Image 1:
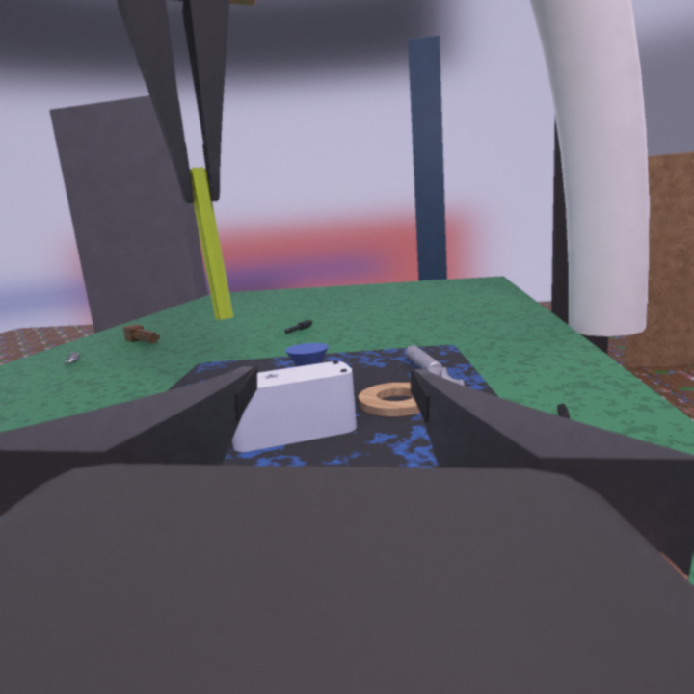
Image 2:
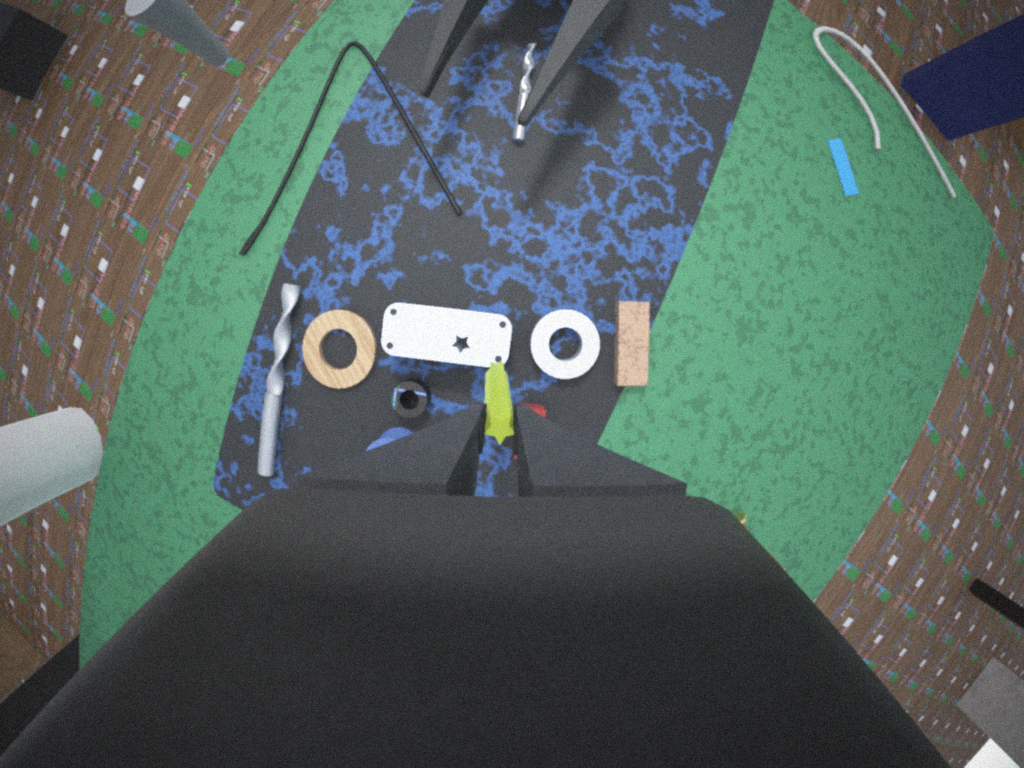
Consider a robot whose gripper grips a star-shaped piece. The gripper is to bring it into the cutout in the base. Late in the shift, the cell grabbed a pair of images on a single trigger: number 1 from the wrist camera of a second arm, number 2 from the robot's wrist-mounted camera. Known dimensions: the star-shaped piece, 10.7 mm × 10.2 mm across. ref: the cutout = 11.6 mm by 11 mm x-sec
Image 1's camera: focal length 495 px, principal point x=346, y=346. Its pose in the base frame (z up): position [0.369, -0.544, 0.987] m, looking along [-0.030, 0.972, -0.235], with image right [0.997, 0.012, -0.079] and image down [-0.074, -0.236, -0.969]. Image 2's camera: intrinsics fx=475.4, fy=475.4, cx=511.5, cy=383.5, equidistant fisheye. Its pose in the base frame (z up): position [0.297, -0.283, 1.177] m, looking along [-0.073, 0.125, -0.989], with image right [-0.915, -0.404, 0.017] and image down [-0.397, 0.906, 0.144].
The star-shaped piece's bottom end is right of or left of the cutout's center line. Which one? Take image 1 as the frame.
Left
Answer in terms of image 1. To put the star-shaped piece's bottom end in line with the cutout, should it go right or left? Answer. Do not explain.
Right
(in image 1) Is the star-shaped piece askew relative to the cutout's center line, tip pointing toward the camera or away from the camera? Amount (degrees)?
6° toward
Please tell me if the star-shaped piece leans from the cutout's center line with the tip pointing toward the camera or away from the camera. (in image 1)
Toward
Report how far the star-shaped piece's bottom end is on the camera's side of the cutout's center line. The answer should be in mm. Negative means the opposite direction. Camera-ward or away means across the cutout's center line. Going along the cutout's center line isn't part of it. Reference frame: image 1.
-6.9
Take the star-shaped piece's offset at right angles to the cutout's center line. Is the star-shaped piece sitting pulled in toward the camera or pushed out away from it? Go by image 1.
Pushed out away from the camera, 6.9 mm.
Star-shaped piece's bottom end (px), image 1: x=225, y=318
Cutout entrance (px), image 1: x=271, y=376
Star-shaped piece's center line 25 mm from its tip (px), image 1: x=217, y=276
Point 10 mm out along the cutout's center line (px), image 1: x=269, y=360
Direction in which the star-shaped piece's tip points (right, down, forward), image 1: [0.15, 0.98, 0.14]
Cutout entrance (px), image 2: x=461, y=343
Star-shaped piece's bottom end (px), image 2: x=496, y=369
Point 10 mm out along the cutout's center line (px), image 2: x=459, y=344
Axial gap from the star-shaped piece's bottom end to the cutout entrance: 37.0 mm
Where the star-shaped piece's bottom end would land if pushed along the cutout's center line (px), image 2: x=497, y=362
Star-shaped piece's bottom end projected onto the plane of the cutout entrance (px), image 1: x=233, y=378
